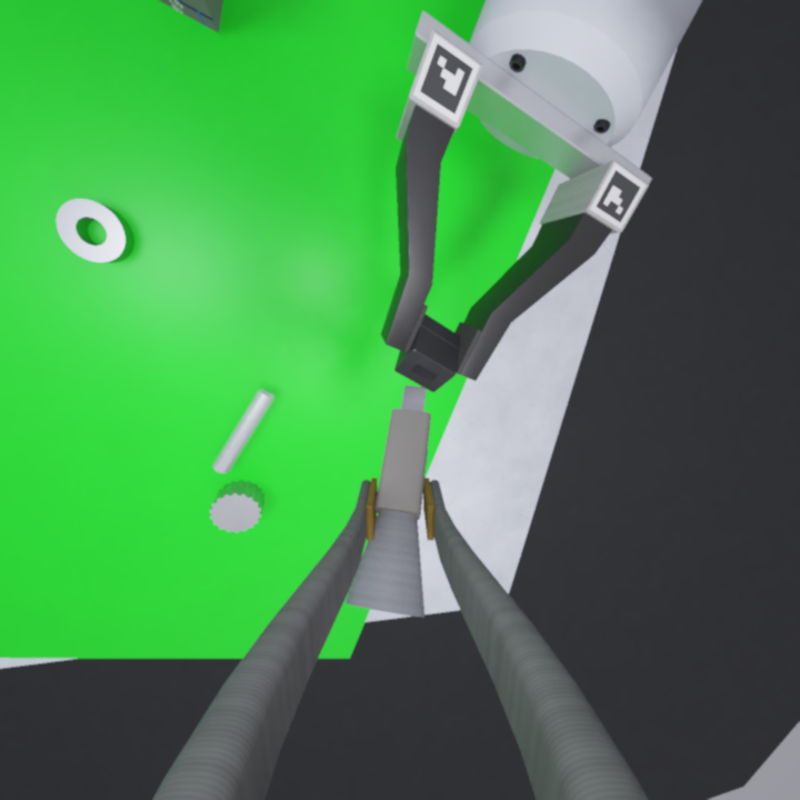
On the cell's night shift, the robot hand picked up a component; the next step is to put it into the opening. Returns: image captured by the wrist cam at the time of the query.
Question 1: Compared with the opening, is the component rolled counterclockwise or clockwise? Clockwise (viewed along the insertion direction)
counterclockwise
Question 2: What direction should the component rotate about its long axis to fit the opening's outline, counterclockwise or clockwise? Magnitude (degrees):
clockwise, 30°
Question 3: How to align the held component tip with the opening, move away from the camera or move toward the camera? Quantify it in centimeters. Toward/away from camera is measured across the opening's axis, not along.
toward, 0.5 cm
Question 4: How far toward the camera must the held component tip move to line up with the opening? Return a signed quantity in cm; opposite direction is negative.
+0.5
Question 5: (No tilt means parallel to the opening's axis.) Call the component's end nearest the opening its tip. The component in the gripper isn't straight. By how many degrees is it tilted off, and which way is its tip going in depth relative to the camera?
7°, tip toward the camera
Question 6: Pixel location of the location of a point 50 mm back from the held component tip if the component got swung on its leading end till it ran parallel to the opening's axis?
[389, 507]
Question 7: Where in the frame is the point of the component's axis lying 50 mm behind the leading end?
[397, 514]
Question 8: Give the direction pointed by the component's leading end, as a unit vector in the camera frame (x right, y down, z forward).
[0.14, -0.86, 0.50]
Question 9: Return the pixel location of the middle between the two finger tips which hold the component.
[400, 492]
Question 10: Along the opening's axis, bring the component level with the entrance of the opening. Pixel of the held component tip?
[417, 379]
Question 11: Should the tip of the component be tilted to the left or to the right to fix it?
The tip should be tilted to the right.
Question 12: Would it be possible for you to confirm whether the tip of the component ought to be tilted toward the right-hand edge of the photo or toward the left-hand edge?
It ought to be tilted toward the right-hand edge.
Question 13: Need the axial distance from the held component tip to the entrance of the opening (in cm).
0.5 cm
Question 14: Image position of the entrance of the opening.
[424, 373]
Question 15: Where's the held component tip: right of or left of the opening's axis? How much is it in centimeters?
left, 0.2 cm
